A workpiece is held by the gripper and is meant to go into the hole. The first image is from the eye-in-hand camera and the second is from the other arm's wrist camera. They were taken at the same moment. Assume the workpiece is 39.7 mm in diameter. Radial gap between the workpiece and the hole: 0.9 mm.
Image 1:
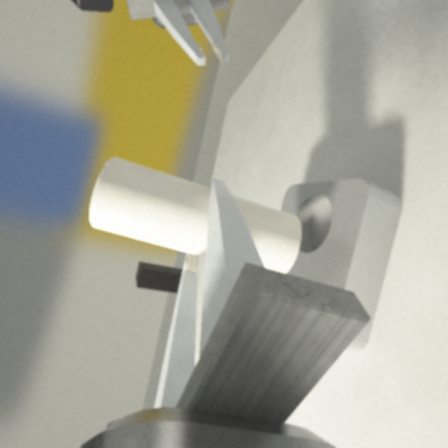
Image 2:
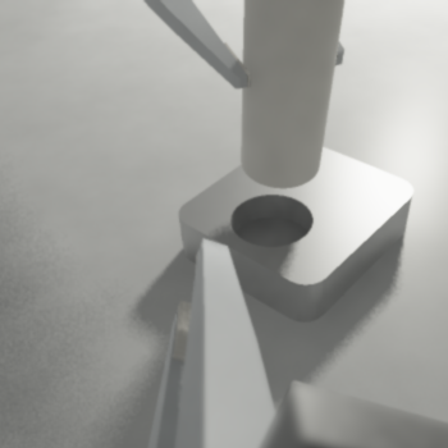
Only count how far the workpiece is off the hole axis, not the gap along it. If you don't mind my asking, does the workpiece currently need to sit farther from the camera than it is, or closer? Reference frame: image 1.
farther

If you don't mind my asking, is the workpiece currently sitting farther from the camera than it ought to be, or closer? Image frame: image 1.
closer

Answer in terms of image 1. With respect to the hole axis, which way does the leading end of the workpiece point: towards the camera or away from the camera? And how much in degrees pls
towards, 6.7°

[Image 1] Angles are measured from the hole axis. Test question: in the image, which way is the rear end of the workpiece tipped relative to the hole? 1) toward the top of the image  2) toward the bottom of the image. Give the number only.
1

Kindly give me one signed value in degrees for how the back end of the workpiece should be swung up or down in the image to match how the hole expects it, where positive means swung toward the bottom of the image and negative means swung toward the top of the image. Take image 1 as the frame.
+2.8°
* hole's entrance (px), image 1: (310, 223)
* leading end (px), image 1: (284, 245)
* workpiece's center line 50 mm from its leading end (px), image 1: (208, 222)
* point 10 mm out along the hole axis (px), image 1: (298, 219)
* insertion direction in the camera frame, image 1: [0.92, 0.22, 0.32]
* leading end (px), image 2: (280, 161)
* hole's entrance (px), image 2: (271, 219)
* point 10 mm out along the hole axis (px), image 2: (271, 203)
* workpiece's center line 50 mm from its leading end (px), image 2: (288, 71)
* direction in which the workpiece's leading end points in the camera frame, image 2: [-0.03, 0.61, 0.79]
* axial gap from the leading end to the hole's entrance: 0.0209 m
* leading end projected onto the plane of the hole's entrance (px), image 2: (280, 195)
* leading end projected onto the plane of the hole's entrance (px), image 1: (311, 251)

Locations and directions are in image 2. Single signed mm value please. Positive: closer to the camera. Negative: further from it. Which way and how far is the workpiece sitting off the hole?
-19.9

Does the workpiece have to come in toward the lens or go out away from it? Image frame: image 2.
in
